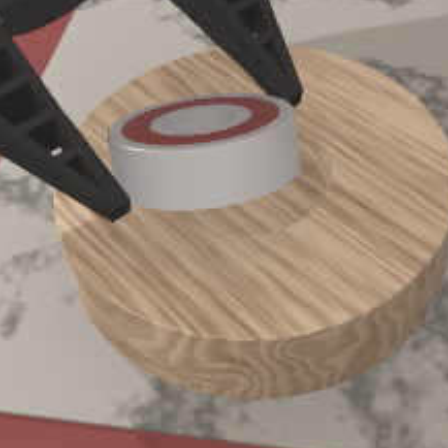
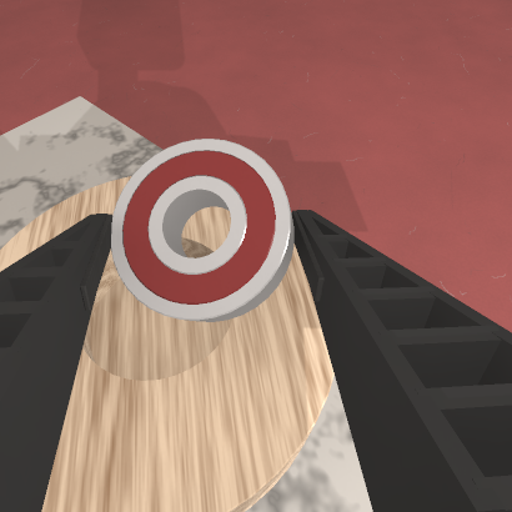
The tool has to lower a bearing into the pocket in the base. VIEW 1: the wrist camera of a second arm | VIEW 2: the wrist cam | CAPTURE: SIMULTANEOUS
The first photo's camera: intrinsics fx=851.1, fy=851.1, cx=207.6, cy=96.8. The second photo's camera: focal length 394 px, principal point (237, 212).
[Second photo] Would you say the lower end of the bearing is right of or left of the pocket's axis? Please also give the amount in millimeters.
16.2 mm right
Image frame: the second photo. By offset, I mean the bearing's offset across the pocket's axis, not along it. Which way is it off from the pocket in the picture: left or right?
Right
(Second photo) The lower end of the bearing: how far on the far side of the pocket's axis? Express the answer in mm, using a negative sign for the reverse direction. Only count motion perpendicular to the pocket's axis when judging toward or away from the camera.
4.4
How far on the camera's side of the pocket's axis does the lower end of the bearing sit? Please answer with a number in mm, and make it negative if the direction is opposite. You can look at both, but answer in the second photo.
-4.4
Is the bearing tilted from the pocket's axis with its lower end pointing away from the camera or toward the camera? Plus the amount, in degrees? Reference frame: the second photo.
20° away
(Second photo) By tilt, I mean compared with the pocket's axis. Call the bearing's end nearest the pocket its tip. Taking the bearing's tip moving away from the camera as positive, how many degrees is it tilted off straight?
20°
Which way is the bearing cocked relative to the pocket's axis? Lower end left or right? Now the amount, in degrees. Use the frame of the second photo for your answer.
17° right
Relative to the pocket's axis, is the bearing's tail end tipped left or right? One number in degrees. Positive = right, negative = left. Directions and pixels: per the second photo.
-17
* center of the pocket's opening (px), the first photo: (246, 170)
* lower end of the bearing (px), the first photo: (207, 173)
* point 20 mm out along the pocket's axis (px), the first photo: (240, 107)
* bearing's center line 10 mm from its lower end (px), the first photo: (201, 129)
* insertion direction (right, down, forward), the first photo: [0.09, 0.75, 0.65]
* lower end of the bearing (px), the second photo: (211, 236)
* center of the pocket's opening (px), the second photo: (156, 298)
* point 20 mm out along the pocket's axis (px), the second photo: (141, 253)
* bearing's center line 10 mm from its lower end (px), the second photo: (199, 225)
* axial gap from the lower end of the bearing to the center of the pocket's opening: 14.9 mm
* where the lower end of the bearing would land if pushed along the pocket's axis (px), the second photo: (214, 270)
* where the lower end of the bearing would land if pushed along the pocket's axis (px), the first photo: (213, 219)
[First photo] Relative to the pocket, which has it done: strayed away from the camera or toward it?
toward
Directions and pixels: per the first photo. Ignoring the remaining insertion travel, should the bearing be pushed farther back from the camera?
Yes.
